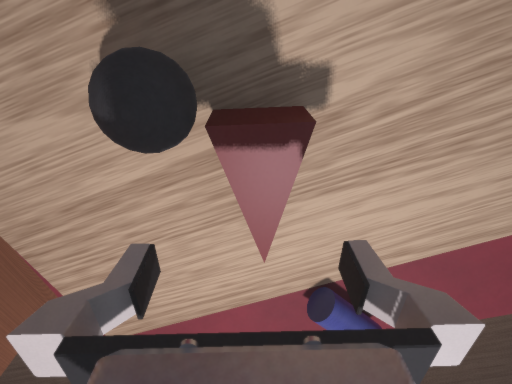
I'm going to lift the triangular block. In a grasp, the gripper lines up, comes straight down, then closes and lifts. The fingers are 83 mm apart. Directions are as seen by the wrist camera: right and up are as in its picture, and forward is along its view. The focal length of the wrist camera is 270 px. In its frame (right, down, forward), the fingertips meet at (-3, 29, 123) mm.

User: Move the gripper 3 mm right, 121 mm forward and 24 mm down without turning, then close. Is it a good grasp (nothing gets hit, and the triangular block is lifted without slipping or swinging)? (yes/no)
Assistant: no
